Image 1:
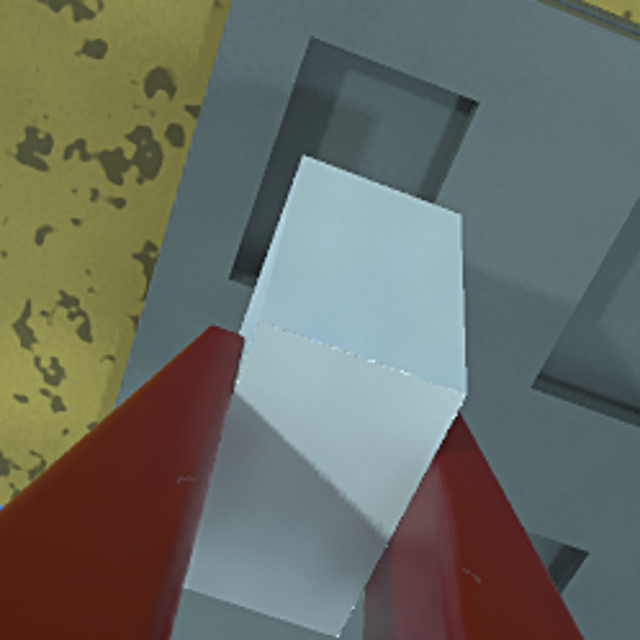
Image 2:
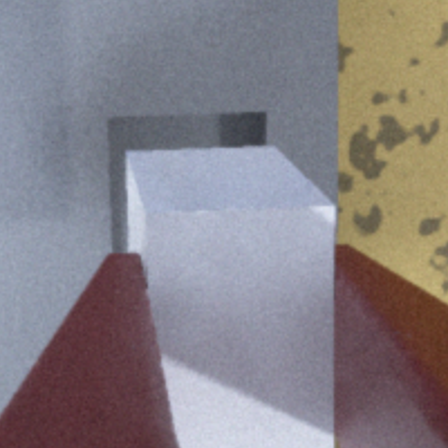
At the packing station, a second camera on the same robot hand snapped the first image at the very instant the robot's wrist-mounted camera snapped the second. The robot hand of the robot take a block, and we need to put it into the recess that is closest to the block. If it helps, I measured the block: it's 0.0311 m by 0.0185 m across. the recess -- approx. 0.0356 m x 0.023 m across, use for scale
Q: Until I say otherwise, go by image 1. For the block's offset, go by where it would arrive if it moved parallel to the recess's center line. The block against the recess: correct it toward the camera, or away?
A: toward the camera
